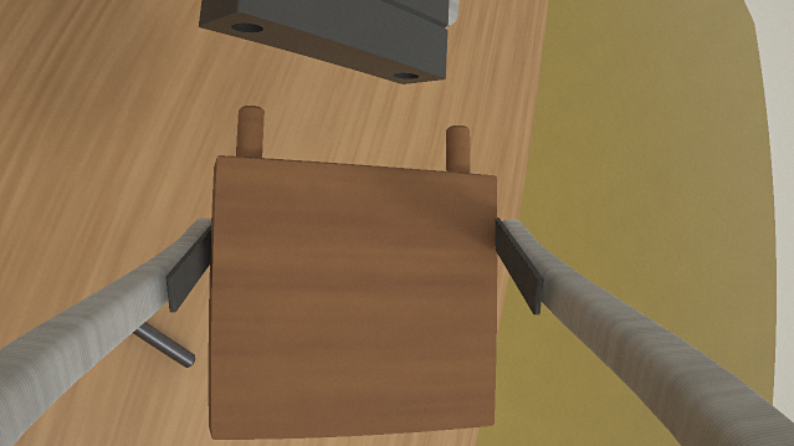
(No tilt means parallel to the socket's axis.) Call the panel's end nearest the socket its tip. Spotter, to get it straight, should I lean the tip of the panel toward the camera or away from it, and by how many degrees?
Toward the camera, 6°
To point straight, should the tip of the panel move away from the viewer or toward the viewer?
toward
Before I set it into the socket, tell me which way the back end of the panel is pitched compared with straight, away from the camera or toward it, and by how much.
Toward the camera by 6°
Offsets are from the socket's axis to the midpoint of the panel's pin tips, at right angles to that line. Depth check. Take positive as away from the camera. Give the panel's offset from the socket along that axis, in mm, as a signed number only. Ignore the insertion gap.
+2.9
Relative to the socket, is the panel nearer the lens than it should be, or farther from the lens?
Farther
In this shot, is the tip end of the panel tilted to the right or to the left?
It's tilted to the left.
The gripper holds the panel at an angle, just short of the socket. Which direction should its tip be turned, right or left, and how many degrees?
Right, 2 degrees
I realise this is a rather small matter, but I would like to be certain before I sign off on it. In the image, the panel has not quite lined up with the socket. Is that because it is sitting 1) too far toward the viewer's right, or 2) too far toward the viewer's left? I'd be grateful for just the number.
1
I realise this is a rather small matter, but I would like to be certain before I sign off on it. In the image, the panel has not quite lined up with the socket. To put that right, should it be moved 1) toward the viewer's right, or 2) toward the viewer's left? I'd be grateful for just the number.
2
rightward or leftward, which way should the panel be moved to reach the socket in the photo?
leftward
